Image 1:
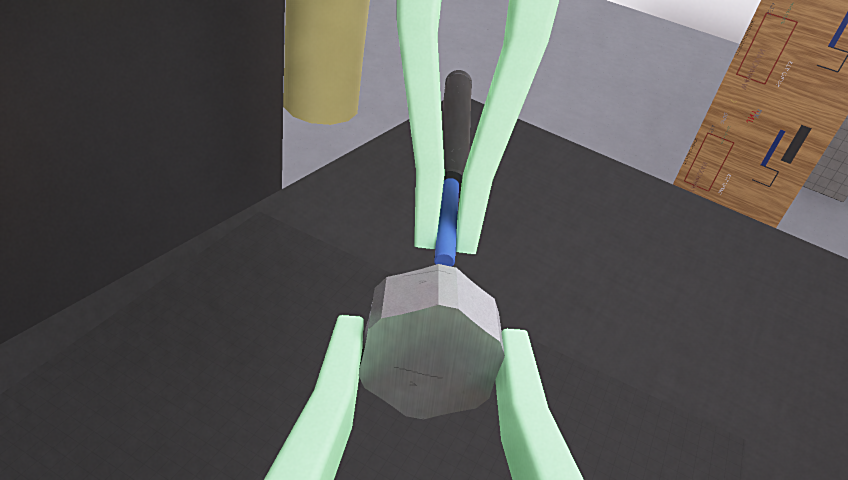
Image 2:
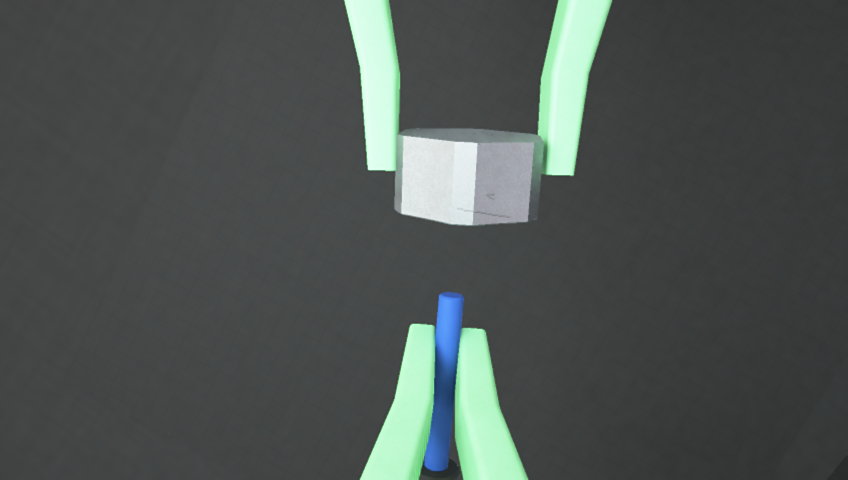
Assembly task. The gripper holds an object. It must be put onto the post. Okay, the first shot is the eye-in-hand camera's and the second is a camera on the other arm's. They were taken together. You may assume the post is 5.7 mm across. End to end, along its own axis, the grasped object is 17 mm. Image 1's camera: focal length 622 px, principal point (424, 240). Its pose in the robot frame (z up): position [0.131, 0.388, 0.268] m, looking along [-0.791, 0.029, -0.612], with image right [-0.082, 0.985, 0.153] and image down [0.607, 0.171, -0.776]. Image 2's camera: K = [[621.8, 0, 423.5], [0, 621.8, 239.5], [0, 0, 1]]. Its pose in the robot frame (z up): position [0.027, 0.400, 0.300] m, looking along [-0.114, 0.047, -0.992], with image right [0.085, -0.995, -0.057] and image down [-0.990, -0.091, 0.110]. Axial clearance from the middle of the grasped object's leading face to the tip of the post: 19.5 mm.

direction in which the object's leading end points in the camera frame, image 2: [-0.04, 0.97, 0.26]
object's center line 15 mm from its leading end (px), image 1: (430, 359)
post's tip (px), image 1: (444, 261)
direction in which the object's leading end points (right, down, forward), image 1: [0.02, -0.49, 0.87]
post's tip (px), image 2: (451, 294)
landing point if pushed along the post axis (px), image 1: (435, 273)
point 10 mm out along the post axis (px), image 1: (442, 284)

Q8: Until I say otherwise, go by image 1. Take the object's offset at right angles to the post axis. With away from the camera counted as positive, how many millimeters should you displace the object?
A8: -4.5 mm

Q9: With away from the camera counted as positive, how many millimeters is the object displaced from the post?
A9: 4.5 mm

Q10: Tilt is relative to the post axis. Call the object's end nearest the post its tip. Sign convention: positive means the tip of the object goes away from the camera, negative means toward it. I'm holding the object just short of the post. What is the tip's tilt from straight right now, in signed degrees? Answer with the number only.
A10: 5
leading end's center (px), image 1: (431, 320)
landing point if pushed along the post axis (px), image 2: (459, 290)
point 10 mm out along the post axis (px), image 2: (455, 252)
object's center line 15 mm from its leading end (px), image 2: (470, 143)
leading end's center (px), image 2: (466, 209)

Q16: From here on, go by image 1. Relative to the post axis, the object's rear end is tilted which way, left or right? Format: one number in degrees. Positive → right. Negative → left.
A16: 3

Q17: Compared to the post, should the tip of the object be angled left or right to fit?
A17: Right.

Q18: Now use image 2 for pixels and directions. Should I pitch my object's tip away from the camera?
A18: No.
